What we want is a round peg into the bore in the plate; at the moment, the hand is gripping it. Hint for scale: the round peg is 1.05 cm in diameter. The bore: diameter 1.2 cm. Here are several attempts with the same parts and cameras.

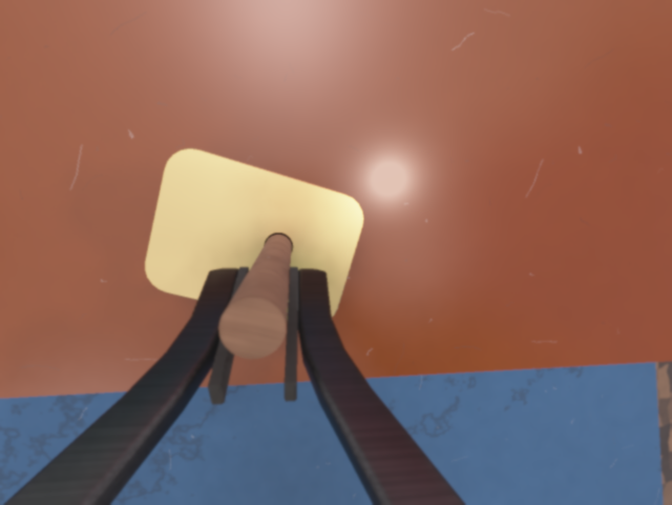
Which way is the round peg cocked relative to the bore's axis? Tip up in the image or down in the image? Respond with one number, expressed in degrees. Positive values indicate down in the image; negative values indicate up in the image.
0
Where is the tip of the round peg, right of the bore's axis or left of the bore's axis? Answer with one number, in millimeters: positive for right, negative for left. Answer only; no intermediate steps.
0
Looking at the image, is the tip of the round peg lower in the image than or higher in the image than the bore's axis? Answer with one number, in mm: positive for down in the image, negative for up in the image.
0
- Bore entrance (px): (278, 246)
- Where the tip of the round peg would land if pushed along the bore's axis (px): (278, 246)

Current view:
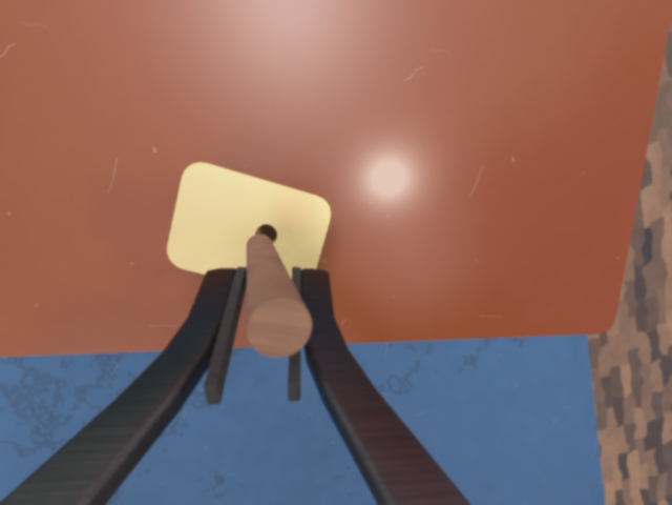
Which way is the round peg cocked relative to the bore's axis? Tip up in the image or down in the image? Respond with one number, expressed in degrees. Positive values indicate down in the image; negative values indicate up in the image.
0
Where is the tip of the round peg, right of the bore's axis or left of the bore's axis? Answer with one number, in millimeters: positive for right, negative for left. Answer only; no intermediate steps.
3
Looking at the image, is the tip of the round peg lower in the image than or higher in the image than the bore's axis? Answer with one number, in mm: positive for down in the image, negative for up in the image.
-1
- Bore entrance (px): (266, 235)
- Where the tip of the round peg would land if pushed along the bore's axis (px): (271, 232)

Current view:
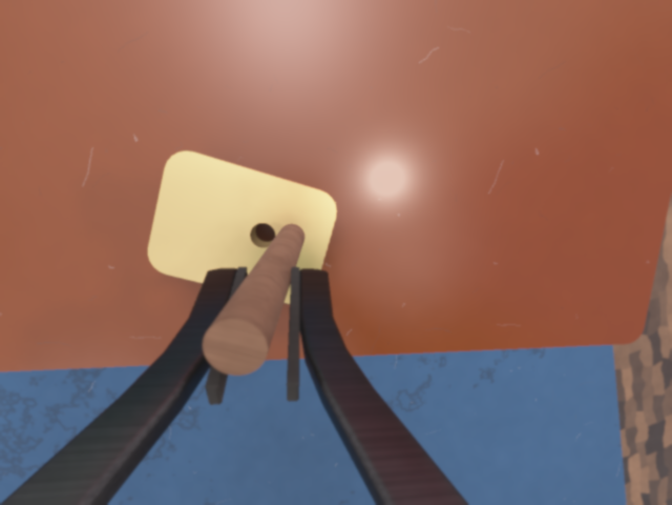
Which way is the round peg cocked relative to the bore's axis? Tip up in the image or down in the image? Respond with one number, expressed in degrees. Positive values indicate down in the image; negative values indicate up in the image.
-6
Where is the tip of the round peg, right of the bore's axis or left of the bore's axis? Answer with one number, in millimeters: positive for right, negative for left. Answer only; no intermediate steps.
14
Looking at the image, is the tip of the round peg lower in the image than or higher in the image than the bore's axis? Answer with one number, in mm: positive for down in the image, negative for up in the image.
-3
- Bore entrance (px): (262, 235)
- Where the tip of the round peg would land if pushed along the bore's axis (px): (293, 229)

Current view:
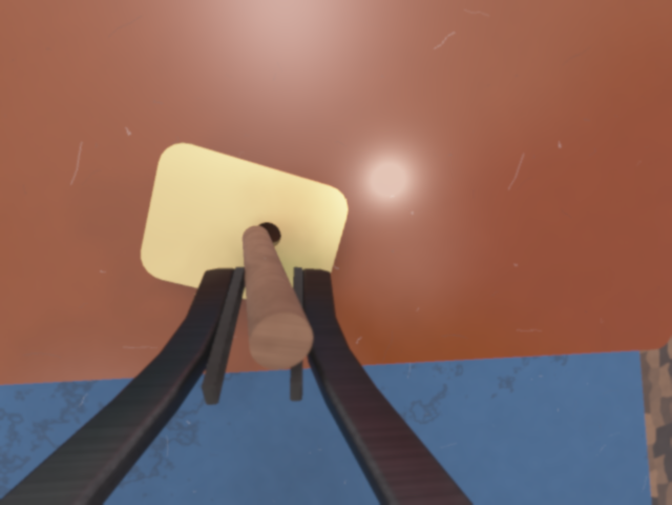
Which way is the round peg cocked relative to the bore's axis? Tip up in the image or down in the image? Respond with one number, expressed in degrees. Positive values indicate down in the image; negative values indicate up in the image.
-5
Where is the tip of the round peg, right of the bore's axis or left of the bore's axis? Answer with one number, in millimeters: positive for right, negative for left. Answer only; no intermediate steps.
-3
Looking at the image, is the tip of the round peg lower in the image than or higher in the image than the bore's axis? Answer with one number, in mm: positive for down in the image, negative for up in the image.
0
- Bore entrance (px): (267, 235)
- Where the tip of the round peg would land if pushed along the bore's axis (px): (259, 234)

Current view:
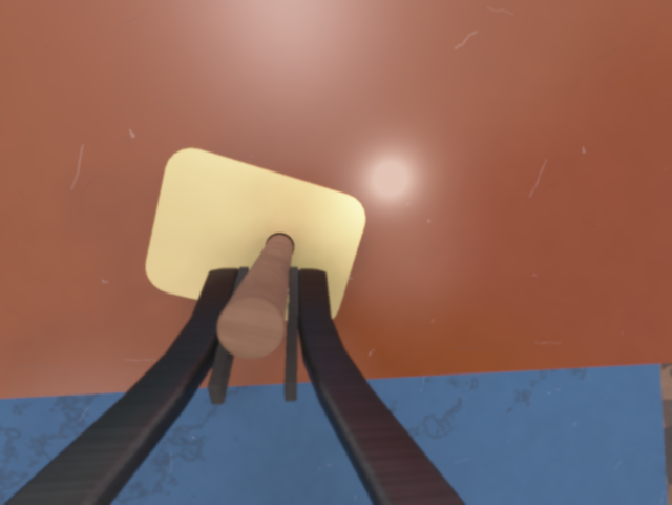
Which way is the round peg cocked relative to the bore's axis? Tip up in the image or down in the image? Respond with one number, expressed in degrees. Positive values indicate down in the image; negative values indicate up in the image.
0
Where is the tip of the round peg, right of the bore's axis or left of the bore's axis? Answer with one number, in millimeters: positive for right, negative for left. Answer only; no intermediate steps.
0
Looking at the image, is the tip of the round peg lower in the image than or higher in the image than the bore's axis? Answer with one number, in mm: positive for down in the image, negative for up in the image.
0
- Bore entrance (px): (279, 246)
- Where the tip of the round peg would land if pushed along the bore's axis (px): (279, 246)

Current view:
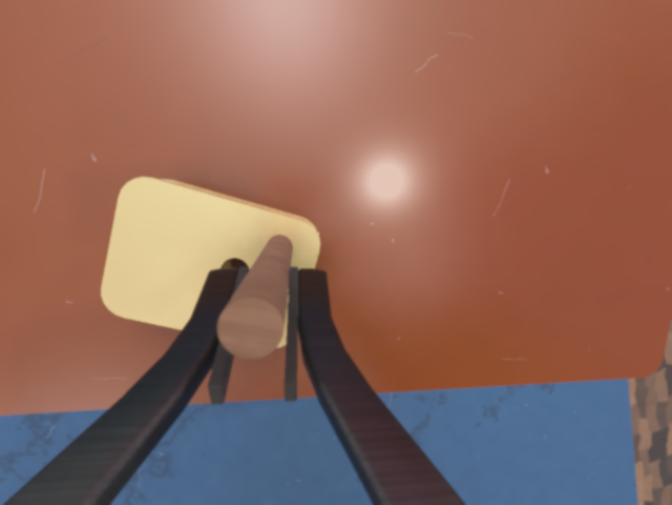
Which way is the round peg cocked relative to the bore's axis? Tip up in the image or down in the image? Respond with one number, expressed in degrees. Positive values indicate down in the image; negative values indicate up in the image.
0
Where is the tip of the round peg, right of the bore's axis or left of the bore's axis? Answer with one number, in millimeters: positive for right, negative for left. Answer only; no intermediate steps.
19
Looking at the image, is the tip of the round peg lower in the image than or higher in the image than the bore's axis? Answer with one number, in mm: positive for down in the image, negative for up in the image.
-10
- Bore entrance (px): (234, 272)
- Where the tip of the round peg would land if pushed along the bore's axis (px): (280, 246)

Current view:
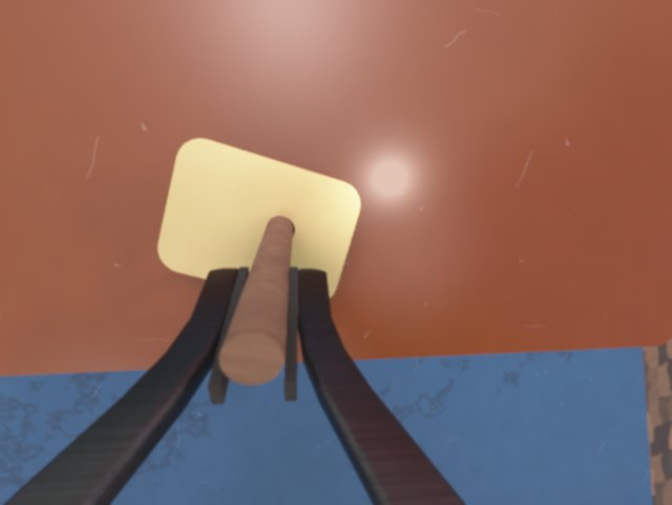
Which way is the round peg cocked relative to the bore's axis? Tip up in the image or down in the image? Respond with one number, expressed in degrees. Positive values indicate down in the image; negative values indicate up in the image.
-10
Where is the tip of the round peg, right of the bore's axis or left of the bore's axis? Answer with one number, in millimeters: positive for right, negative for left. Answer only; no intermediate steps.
0
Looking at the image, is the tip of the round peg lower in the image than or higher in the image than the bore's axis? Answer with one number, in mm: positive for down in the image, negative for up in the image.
-2
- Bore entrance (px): (281, 230)
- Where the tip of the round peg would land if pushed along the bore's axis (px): (281, 225)

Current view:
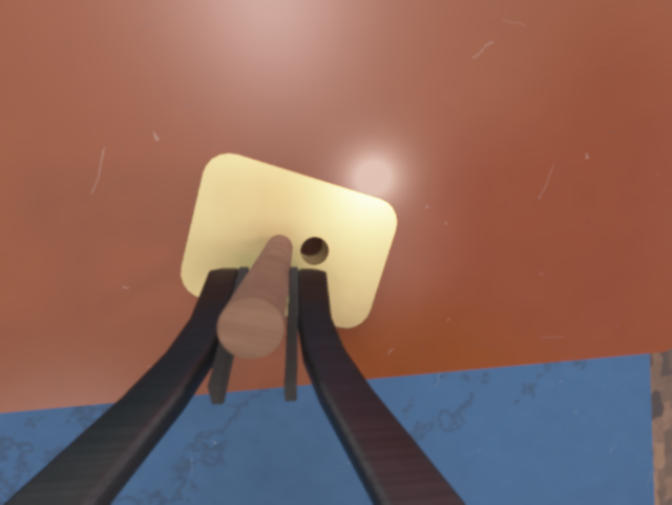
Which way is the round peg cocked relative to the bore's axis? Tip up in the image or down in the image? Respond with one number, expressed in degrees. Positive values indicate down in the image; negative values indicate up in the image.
0
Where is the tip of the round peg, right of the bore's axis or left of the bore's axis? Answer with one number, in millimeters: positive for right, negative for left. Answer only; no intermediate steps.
-14
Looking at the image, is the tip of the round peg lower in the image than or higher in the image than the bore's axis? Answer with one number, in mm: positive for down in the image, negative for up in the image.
-2
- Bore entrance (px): (314, 251)
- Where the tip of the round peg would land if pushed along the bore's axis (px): (279, 247)
